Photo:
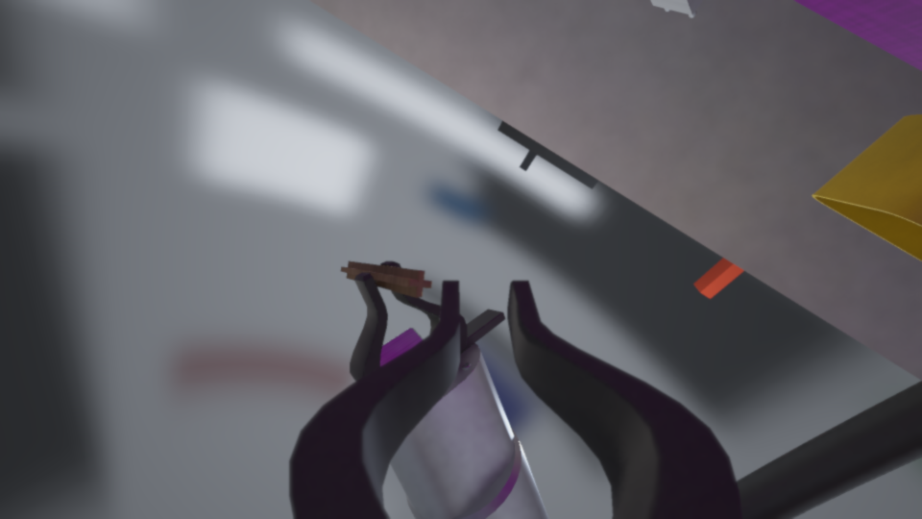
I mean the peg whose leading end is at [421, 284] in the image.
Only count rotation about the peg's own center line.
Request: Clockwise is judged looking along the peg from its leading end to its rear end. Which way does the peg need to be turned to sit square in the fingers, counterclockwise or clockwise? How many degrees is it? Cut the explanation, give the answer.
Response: 31° counterclockwise

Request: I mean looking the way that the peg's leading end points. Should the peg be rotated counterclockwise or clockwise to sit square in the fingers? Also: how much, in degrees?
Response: 31° clockwise

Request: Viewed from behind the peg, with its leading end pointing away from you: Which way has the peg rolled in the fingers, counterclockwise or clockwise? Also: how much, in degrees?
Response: 31° counterclockwise
